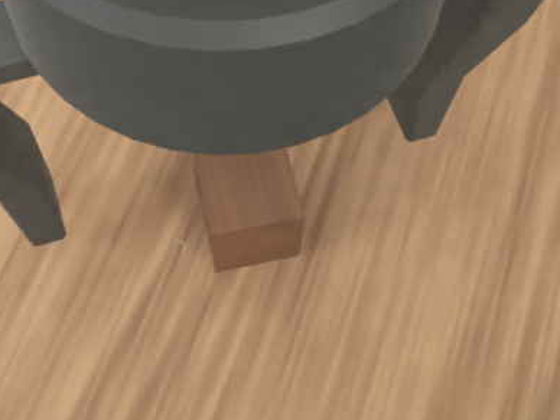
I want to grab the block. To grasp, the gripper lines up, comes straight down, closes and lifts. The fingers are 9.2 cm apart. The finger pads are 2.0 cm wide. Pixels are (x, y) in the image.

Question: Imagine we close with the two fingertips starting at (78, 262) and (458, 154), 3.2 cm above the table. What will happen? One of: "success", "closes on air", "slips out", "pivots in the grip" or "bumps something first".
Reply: closes on air
